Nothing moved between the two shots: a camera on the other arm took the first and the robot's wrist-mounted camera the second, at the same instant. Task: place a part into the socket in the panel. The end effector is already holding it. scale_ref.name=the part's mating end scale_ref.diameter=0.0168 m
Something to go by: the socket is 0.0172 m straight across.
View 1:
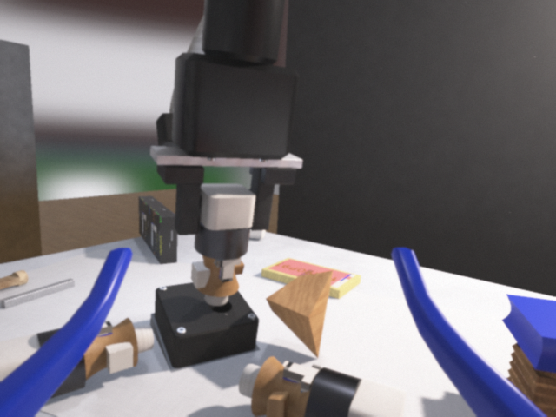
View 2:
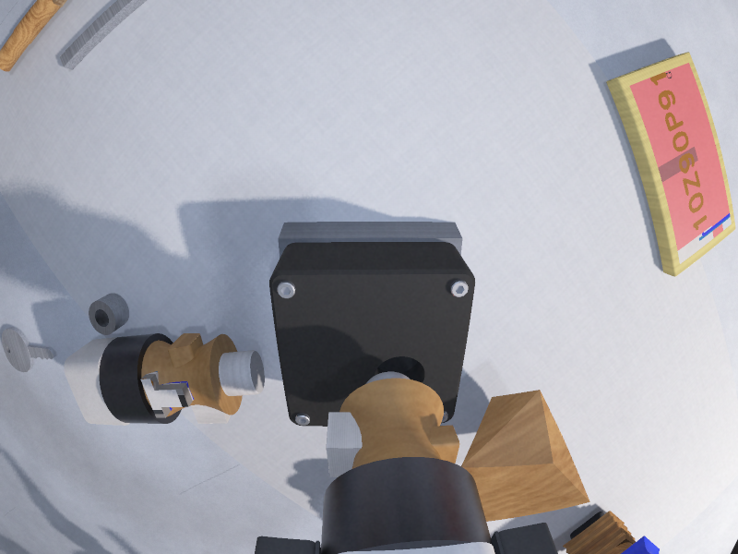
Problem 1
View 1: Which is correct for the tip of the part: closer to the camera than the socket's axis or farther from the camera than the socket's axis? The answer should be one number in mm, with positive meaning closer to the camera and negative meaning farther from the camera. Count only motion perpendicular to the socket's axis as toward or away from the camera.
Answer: 2.0
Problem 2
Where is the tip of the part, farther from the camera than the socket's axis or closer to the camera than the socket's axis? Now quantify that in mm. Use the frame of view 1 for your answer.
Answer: 2.0 mm closer
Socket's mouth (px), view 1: (220, 306)
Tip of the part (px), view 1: (216, 299)
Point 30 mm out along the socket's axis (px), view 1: (224, 270)
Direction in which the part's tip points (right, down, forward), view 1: [-0.13, 0.94, 0.32]
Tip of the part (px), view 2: (389, 390)
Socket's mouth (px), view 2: (399, 376)
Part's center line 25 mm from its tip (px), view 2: (395, 449)
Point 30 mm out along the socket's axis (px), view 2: (409, 443)
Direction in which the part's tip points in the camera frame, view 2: [-0.05, -0.40, 0.92]
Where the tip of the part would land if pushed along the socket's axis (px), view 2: (387, 377)
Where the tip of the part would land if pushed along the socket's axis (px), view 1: (215, 307)
